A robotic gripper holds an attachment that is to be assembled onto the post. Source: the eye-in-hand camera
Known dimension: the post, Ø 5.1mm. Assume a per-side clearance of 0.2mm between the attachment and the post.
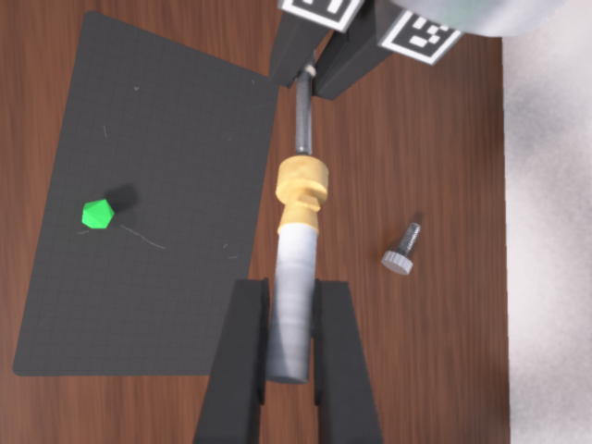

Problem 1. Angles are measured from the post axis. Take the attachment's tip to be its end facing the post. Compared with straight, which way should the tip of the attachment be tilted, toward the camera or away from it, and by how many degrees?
Toward the camera, 5°

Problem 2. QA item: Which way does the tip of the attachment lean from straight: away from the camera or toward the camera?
The tip leans 5° away from the camera.

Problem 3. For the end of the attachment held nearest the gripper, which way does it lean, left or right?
left

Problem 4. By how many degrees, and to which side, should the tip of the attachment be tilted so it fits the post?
4° to the left
